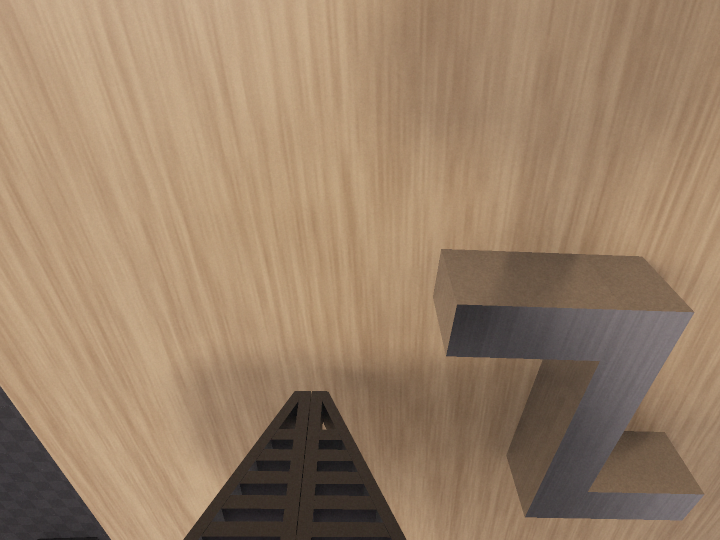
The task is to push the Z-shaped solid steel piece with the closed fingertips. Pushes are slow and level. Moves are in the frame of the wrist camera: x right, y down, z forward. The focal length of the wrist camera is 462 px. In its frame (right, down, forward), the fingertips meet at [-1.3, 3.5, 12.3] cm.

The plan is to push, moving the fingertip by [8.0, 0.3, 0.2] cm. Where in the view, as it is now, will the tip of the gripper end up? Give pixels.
[606, 409]

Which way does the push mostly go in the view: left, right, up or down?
right

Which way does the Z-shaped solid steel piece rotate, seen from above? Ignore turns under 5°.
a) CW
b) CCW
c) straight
c
